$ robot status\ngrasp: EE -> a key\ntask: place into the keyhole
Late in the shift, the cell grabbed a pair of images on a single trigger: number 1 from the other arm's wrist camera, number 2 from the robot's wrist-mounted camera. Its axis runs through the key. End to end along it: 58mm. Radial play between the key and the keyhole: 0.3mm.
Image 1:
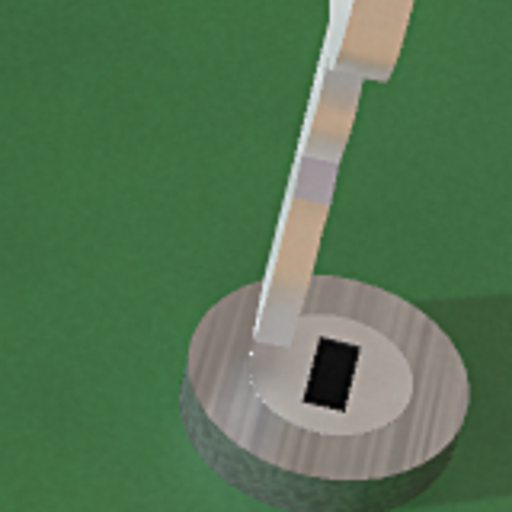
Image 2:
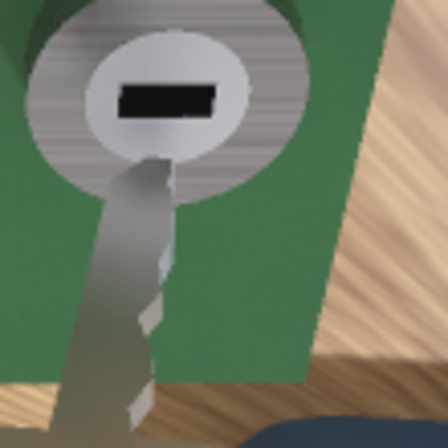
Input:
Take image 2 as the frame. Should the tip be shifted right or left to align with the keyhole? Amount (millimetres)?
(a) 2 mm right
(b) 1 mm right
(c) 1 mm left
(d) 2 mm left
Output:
b
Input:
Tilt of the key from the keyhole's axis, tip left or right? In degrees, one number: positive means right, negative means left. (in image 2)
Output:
12
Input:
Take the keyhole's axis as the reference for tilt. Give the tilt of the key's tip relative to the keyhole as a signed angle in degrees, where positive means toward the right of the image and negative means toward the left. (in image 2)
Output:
+12°
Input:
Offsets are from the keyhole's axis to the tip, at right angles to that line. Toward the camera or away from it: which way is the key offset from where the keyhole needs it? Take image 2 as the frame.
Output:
Away
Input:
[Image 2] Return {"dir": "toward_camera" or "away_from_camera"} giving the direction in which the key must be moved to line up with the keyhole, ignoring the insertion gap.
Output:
{"dir": "toward_camera"}
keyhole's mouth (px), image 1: [332, 374]
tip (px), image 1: [272, 337]
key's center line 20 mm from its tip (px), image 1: [326, 129]
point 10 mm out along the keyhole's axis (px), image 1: [355, 292]
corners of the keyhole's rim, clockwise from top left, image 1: [319, 336], [361, 346], [344, 412], [302, 402]
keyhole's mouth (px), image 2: [166, 99]
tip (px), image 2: [159, 171]
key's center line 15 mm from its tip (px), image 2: [129, 302]
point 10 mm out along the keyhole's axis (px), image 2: [175, 186]
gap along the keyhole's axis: 2 mm
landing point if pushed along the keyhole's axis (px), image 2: [157, 151]
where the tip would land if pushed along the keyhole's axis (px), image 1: [267, 356]
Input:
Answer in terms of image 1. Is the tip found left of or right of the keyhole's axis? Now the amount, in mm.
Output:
5 mm left
